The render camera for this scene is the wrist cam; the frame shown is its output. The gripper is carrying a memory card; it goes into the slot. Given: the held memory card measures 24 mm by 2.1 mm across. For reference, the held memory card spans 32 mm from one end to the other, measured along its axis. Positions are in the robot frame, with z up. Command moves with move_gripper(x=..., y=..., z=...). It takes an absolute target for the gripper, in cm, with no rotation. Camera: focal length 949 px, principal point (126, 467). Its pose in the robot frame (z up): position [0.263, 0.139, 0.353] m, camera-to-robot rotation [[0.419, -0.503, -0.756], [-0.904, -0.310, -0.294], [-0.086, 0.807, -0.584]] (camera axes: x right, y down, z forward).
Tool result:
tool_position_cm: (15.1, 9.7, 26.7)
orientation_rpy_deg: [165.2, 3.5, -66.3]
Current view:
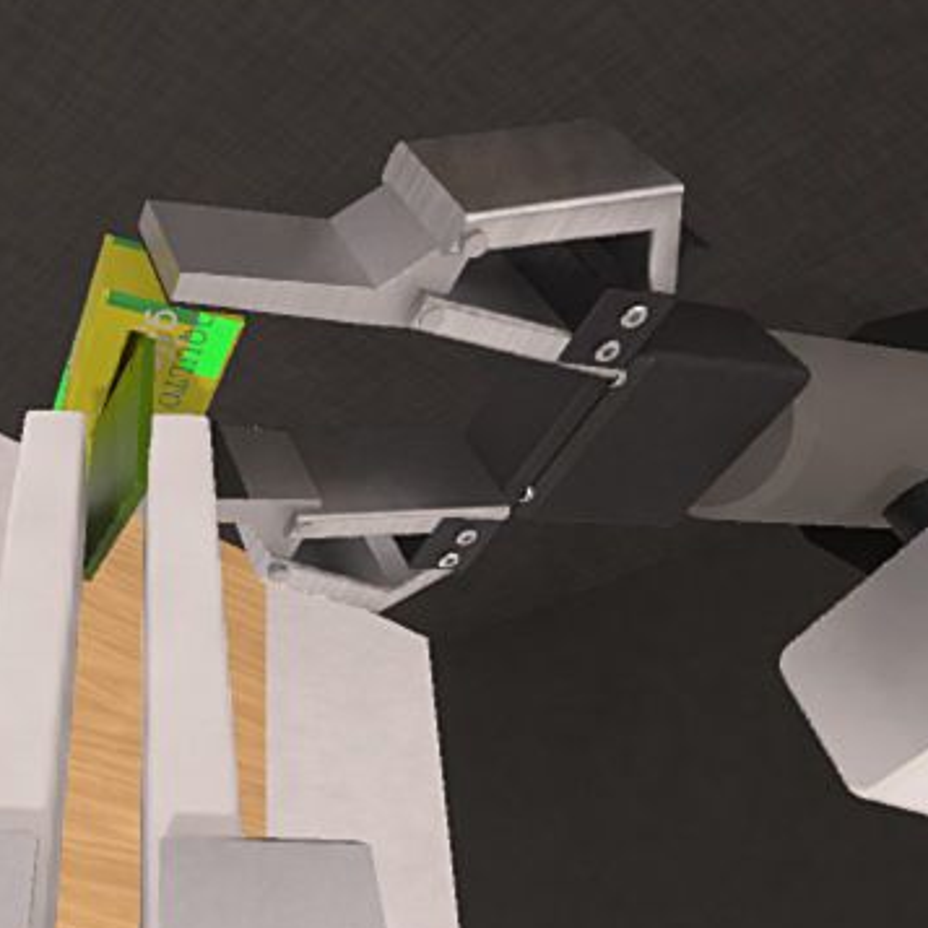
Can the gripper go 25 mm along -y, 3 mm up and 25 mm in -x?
move_gripper(x=12.6, y=7.2, z=27.0)

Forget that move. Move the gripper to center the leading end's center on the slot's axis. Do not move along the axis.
move_gripper(x=14.6, y=9.5, z=26.8)

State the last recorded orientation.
[165.2, 3.5, -66.3]
